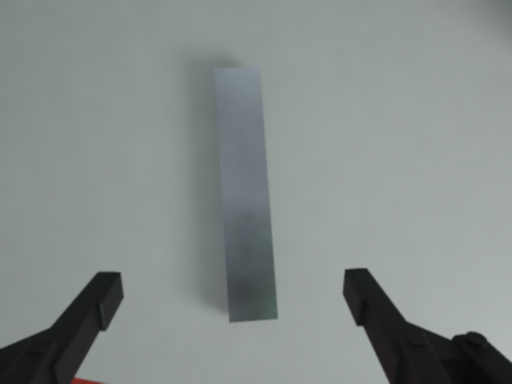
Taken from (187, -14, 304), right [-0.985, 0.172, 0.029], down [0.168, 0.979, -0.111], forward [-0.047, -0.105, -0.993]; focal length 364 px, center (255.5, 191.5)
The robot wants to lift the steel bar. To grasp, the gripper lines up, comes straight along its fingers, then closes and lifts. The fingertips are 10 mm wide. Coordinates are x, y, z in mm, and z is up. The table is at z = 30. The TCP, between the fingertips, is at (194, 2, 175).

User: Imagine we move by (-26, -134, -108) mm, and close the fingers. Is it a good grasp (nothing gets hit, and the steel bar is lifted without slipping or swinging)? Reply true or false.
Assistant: false

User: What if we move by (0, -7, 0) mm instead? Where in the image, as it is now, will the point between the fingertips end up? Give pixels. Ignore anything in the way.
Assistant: (230, 262)

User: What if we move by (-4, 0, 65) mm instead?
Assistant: (244, 331)

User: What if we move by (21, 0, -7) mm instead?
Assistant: (175, 290)

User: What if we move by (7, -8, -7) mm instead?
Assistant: (211, 260)

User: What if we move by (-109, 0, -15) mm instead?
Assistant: (503, 228)

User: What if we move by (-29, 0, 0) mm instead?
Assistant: (315, 267)

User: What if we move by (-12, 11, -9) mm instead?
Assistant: (271, 302)

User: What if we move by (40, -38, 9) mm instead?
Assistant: (92, 192)
